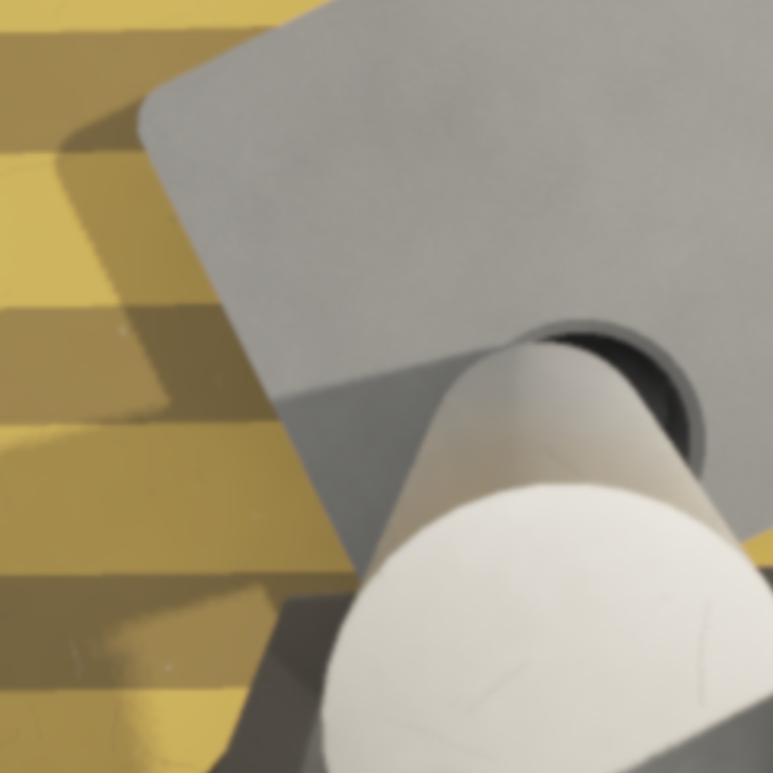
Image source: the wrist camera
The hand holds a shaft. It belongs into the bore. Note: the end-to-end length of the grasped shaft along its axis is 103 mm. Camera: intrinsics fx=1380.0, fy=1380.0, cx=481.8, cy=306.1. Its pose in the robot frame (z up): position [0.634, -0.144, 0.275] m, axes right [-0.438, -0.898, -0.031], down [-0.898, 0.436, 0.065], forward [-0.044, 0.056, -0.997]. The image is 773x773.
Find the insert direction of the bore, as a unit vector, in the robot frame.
[0.00, 0.00, -1.00]
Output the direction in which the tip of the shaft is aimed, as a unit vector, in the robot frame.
[0.00, 0.01, -1.00]
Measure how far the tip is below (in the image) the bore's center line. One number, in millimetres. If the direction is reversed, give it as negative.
0.6
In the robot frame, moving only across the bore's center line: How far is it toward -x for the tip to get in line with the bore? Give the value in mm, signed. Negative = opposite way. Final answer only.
2.1
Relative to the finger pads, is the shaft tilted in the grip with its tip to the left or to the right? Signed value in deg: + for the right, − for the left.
0
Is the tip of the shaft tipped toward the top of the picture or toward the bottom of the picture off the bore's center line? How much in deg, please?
0°
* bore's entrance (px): (581, 442)
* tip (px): (541, 455)
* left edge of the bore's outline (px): (471, 442)
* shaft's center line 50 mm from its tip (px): (548, 538)
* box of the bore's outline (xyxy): [472, 333, 692, 550]
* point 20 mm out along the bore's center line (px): (588, 467)
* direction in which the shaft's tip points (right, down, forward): [0.03, -0.06, 1.00]
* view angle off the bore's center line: 10°
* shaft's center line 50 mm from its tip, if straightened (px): (546, 540)
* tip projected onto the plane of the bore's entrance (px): (540, 446)
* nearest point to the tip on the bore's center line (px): (584, 452)
